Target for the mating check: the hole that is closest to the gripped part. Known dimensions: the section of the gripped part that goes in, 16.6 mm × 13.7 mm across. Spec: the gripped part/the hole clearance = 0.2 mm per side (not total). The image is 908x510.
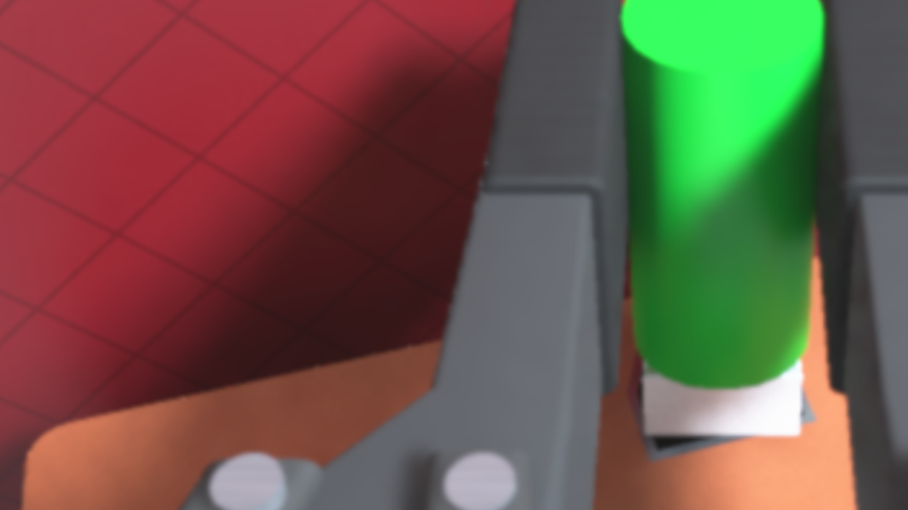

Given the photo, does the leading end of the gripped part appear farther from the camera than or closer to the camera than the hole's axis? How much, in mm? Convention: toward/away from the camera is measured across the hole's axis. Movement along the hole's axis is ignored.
1.5 mm closer
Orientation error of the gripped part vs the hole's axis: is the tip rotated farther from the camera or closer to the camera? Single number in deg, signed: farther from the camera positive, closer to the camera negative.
-1
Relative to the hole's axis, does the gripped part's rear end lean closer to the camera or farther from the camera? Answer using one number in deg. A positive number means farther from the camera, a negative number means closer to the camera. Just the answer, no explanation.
1
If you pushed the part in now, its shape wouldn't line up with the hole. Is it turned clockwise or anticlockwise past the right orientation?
It's turned clockwise past it.
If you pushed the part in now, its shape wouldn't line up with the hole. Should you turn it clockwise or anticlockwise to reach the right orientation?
Turn it anticlockwise.
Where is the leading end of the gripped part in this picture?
(721, 387)
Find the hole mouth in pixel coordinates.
(712, 385)
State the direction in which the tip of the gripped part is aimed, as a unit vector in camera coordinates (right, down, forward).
[0.00, 0.82, 0.57]
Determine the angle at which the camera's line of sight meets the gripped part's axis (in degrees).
42
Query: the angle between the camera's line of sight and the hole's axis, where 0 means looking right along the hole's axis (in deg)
41
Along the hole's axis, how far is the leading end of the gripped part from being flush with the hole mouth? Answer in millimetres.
1.5 mm
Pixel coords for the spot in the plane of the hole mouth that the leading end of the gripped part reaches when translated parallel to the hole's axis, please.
(721, 396)
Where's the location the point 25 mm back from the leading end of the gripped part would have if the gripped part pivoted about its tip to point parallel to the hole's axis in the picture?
(722, 223)
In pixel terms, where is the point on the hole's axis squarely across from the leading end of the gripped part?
(712, 377)
